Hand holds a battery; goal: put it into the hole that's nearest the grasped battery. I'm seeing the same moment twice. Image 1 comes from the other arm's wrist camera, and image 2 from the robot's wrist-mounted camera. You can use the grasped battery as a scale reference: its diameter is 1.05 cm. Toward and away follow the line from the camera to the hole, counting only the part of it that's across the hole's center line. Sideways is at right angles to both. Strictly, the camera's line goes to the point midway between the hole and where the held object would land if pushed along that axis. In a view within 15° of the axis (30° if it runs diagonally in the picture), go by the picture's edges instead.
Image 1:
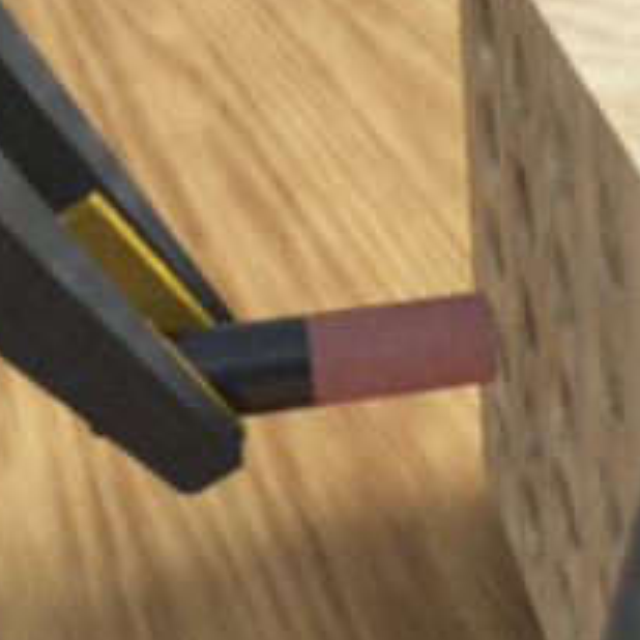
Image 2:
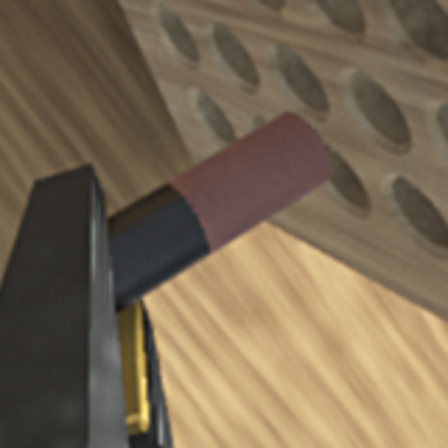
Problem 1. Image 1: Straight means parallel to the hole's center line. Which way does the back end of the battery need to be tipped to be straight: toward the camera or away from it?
The back end needs to be tipped toward the camera.

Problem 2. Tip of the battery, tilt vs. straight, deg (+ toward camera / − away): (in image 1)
5°

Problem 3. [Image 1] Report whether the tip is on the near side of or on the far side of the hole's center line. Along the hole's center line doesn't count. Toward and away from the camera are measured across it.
Far side

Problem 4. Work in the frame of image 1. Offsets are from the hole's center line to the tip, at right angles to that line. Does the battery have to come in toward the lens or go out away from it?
in

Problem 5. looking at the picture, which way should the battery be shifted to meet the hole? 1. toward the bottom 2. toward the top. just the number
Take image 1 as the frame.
2
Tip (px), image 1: [490, 336]
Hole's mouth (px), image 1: [559, 282]
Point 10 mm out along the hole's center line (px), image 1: [473, 298]
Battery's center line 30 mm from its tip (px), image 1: [219, 372]
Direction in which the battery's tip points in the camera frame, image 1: [0.98, -0.11, 0.18]
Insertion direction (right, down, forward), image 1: [0.95, -0.15, 0.26]
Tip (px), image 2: [307, 145]
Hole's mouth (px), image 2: [374, 111]
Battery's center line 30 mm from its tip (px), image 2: [118, 260]
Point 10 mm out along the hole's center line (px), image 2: [317, 154]
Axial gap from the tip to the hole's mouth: 0.85 cm
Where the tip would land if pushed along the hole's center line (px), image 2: [354, 110]
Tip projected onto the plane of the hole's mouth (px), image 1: [562, 322]
